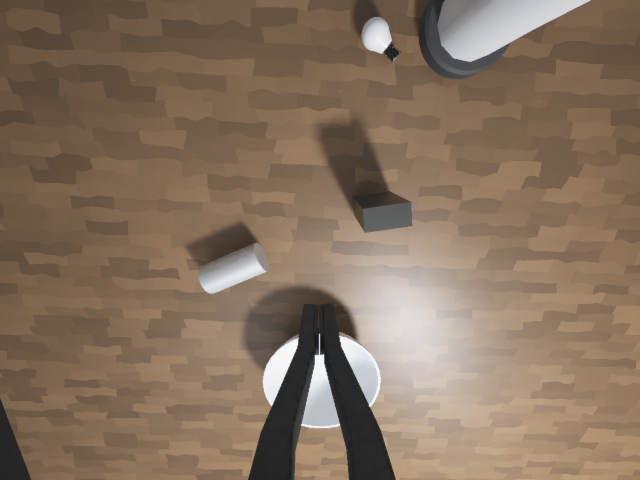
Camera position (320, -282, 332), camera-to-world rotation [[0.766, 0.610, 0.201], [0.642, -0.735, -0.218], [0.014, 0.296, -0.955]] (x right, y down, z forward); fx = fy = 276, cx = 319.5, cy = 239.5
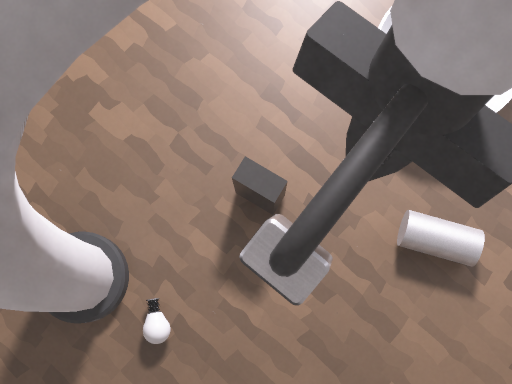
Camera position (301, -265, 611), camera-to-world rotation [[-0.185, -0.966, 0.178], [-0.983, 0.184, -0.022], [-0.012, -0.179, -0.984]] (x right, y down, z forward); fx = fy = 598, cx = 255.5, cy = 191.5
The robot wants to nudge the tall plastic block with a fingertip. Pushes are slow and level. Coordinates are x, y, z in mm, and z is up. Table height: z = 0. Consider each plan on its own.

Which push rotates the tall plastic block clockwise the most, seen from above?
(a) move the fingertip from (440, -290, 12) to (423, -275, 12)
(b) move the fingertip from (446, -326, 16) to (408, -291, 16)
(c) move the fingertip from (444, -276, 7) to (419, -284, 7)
(b)
